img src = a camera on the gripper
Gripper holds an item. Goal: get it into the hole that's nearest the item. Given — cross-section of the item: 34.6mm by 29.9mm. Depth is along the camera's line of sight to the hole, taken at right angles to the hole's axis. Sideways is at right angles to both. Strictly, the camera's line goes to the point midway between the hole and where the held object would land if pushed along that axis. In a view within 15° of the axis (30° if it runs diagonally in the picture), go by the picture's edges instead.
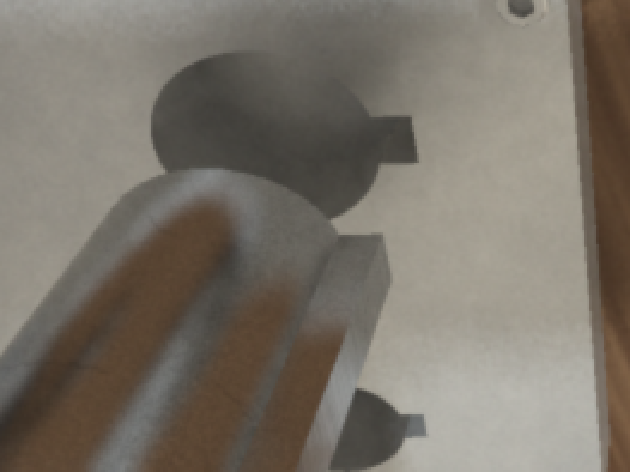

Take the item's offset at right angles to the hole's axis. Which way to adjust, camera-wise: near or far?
Near.

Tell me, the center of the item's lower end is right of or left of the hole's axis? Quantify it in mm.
Right, 3.1 mm

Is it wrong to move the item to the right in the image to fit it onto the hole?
Yes

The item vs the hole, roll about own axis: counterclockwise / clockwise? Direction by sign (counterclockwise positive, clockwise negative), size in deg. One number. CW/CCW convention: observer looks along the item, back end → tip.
0
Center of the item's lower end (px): (230, 257)
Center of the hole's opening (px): (267, 144)
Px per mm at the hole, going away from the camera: 5.8
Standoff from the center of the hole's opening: 13.6 mm
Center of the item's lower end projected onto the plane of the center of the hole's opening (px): (272, 181)
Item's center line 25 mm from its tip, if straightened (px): (123, 449)
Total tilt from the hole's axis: 0°
